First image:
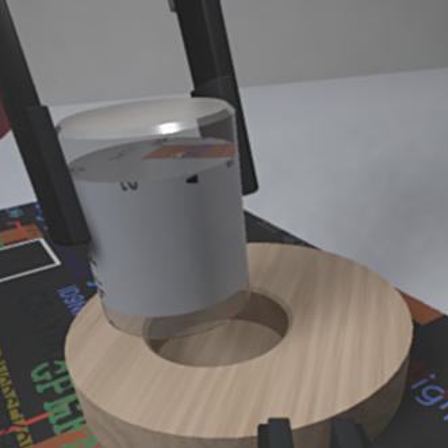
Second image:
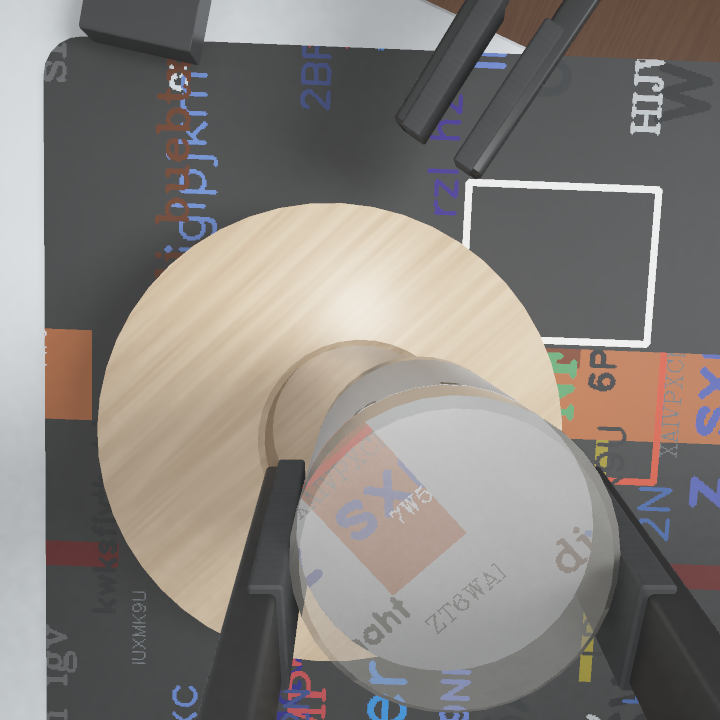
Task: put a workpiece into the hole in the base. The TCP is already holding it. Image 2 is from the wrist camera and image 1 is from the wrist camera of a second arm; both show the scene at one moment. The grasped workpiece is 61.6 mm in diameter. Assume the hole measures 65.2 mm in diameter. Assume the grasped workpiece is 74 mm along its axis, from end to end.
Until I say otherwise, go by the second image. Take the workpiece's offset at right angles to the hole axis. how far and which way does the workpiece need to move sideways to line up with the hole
17 mm left
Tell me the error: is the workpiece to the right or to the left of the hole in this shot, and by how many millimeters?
To the right, 17 millimeters
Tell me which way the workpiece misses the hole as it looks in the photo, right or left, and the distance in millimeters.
Right, 17 millimeters
